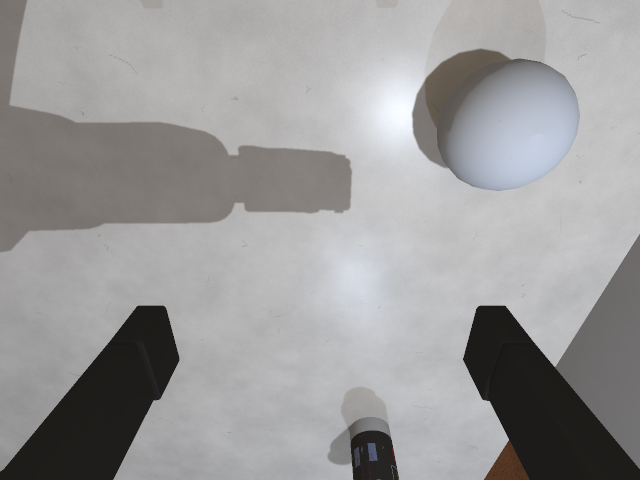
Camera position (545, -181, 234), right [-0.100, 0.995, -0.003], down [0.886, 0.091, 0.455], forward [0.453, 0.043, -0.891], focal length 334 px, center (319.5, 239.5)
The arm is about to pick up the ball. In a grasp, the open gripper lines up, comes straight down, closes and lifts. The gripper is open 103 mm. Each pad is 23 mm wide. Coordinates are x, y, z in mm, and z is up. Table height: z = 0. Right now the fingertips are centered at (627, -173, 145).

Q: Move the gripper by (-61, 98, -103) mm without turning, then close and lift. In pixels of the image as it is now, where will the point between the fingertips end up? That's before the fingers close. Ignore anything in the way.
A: (507, 133)

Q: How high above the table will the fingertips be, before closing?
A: 41 mm

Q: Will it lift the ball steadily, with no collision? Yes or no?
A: Yes
